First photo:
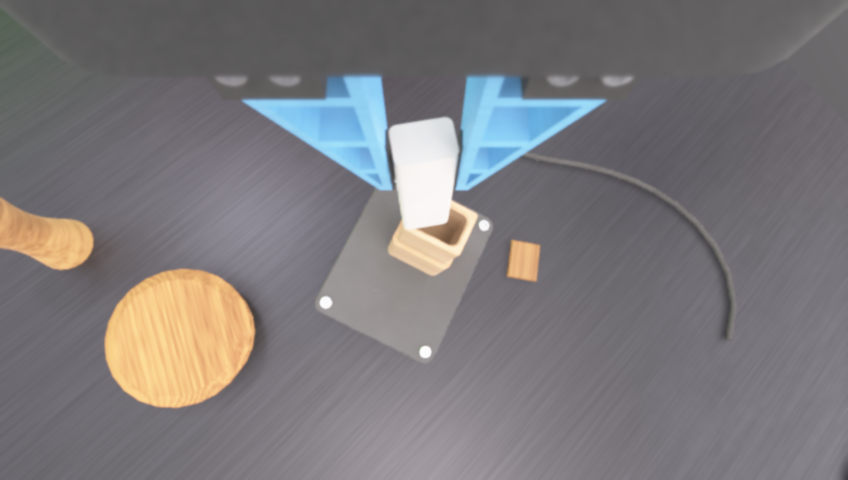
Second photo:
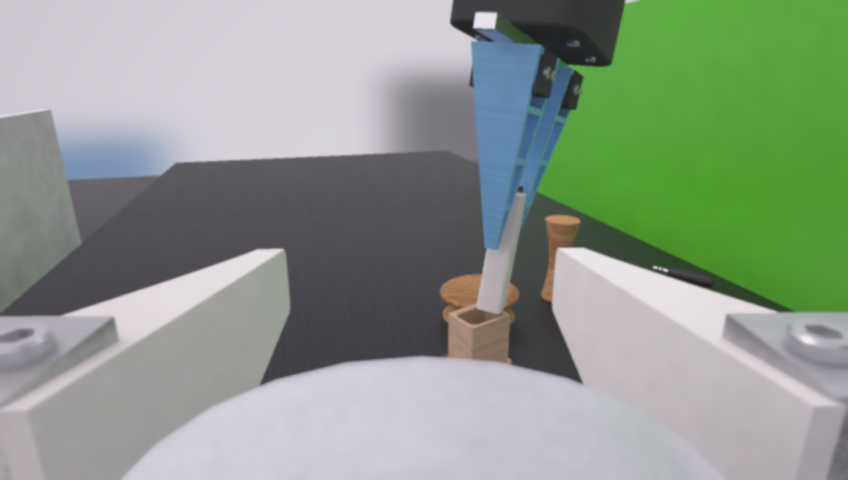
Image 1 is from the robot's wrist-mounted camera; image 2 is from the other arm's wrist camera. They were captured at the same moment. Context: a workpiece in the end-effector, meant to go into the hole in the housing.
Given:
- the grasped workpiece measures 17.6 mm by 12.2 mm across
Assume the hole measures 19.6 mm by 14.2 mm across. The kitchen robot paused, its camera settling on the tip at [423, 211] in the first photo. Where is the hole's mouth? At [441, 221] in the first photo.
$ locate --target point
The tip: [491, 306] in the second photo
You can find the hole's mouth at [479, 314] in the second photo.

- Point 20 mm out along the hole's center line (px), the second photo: [480, 276]
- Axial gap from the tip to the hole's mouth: 1.9 mm
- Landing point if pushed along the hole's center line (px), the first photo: [423, 213]

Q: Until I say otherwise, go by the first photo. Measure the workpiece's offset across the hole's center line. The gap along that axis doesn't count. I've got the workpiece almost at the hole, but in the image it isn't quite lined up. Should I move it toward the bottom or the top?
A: bottom
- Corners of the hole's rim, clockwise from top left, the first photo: [427, 195], [470, 217], [455, 248], [411, 225]
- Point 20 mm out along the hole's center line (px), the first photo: [452, 208]
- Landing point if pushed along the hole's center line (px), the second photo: [490, 309]
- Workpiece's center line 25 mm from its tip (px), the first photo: [423, 187]
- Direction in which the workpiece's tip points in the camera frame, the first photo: [0.00, 0.27, 0.96]

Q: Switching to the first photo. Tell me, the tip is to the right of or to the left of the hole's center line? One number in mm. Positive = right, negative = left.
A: -7.4

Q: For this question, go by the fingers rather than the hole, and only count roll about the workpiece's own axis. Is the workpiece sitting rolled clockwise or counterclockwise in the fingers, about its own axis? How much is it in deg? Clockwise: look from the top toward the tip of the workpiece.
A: 10° counterclockwise
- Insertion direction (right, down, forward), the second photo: [0.00, 0.95, 0.31]

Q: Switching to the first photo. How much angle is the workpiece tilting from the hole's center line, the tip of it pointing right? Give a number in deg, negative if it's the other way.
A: +9
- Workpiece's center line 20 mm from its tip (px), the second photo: [498, 268]

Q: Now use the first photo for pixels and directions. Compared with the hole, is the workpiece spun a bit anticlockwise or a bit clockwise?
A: anticlockwise

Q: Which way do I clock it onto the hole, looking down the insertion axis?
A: Clockwise

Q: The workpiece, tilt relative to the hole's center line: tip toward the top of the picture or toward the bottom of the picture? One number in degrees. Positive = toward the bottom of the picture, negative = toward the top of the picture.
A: +5

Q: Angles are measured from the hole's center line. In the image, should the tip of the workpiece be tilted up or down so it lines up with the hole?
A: up
